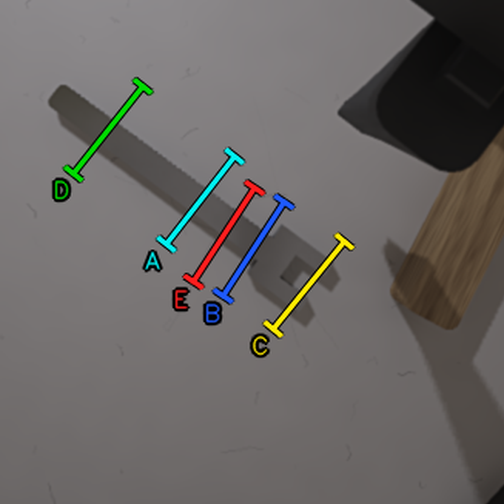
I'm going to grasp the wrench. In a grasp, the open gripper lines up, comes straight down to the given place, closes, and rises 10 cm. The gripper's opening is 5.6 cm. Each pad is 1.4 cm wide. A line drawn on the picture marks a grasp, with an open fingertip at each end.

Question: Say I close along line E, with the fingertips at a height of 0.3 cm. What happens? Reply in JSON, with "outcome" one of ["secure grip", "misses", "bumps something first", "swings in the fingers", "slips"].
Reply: {"outcome": "secure grip"}
